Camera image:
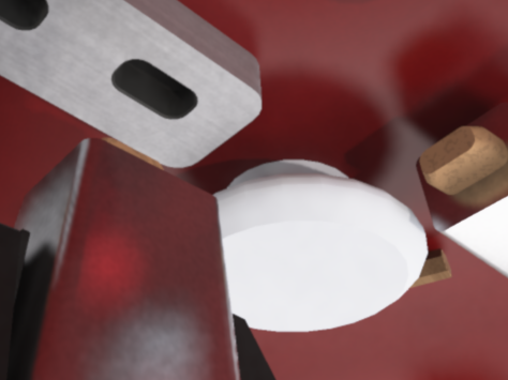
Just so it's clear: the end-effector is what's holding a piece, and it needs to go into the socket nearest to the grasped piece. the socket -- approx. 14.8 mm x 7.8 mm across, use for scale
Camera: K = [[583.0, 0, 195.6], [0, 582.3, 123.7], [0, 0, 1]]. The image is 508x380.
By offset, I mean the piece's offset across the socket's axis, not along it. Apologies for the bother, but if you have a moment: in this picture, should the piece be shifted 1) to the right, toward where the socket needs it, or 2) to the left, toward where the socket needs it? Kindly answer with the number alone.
1

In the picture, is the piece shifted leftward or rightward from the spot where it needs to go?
It's shifted leftward.

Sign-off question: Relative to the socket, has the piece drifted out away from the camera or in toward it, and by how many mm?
In toward the camera, 3.5 mm

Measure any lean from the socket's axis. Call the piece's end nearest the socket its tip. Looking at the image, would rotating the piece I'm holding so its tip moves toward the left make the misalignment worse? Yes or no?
Yes

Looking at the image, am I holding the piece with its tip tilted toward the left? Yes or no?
Yes
